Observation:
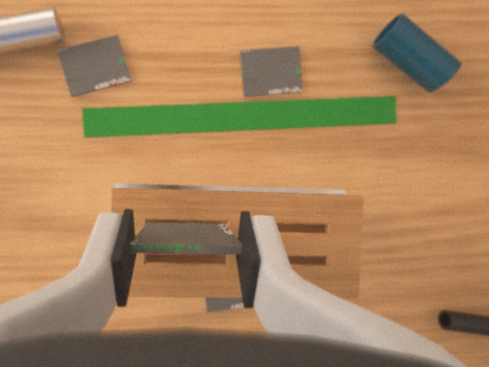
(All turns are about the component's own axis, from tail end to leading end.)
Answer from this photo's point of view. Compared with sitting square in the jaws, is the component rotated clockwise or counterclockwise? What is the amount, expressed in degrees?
0°
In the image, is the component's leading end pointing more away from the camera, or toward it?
Away
